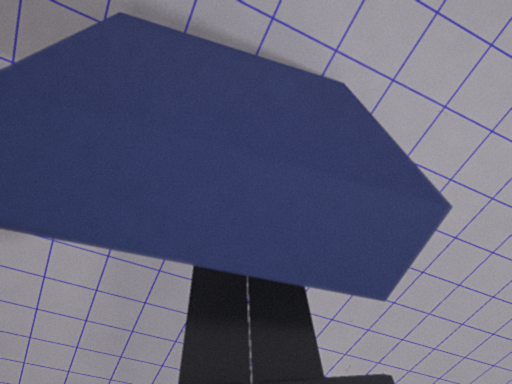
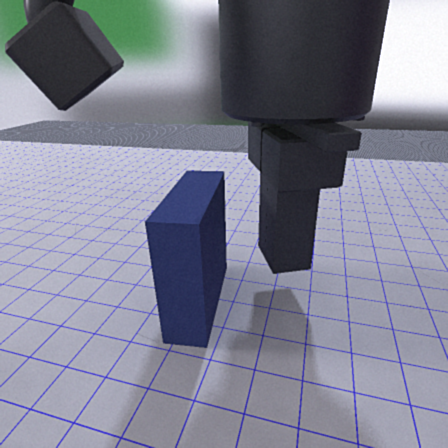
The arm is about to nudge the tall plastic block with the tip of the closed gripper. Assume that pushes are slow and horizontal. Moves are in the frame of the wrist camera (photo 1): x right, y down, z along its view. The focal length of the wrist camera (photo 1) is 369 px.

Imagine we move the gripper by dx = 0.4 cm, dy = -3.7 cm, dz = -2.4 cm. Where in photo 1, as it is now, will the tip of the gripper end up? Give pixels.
(258, 113)

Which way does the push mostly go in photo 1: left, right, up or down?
up

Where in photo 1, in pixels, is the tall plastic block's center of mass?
(227, 129)

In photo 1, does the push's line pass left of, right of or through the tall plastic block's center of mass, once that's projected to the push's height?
Right of it

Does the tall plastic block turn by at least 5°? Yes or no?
Yes

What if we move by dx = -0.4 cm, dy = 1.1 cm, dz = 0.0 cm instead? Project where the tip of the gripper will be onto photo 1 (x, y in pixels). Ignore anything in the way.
(231, 290)

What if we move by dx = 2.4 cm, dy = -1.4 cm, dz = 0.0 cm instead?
(326, 207)
